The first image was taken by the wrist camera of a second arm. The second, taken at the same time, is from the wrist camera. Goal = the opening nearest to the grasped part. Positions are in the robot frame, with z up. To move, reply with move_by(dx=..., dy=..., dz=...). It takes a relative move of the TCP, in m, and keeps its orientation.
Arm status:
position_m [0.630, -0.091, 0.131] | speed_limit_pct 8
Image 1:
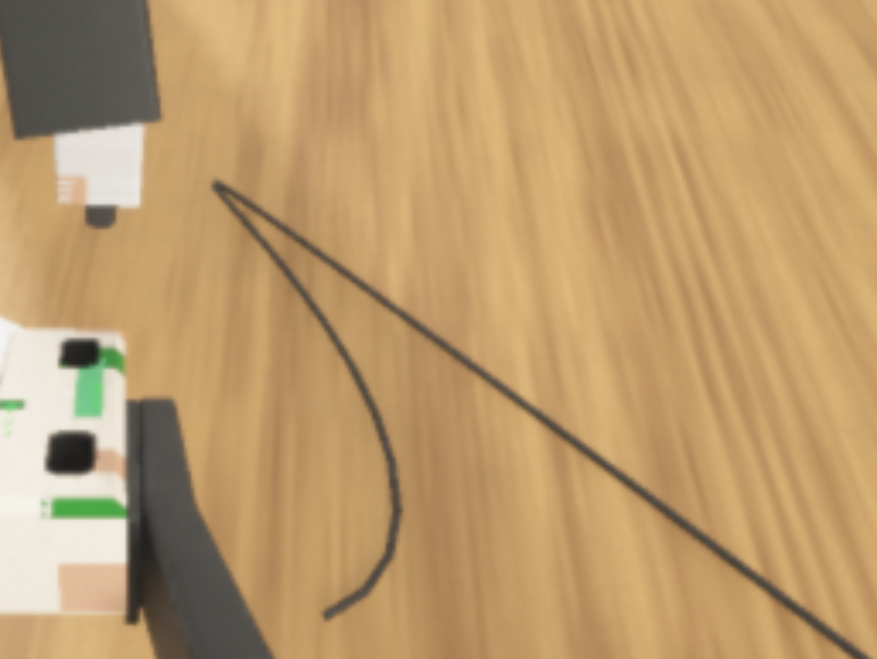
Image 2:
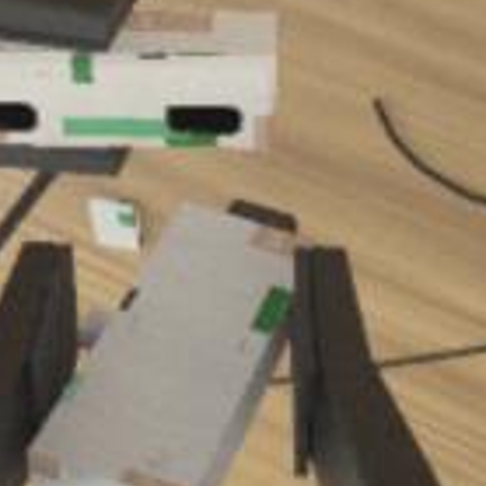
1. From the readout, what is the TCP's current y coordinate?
-0.091
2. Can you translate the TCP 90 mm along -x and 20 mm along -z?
move_by(dx=-0.090, dy=0.000, dz=-0.020)
